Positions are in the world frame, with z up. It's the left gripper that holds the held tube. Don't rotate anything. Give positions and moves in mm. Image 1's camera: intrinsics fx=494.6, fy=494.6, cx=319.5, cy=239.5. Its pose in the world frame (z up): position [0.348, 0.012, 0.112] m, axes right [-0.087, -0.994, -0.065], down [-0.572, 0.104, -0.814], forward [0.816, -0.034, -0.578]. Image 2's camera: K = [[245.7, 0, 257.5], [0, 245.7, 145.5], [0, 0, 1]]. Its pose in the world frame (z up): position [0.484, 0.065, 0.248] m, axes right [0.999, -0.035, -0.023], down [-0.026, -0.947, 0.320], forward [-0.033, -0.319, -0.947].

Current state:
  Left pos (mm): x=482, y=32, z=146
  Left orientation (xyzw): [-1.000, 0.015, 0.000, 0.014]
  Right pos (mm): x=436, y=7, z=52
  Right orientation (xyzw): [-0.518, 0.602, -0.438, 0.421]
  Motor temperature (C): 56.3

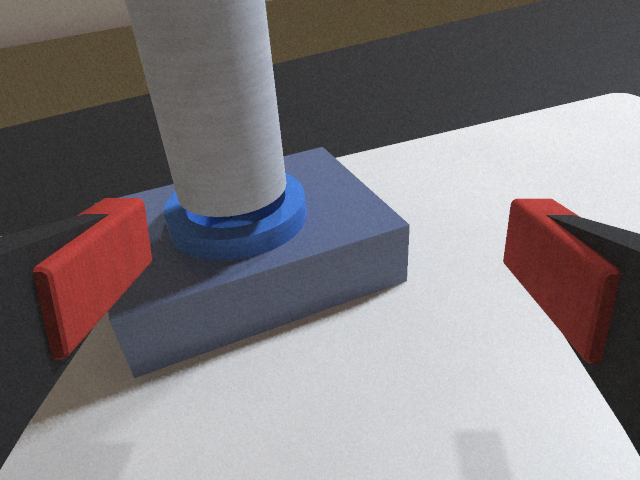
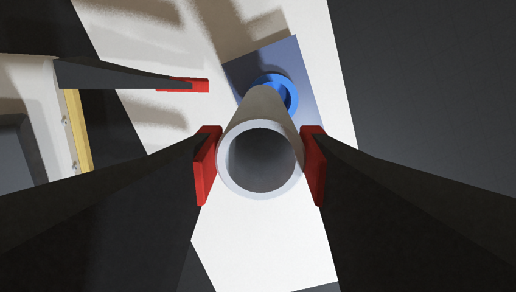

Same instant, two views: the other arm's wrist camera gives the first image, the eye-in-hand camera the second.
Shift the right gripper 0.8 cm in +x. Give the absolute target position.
x=444, y=7, z=52
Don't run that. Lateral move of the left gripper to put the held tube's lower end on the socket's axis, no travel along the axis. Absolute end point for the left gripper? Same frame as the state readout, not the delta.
x=491, y=33, z=146
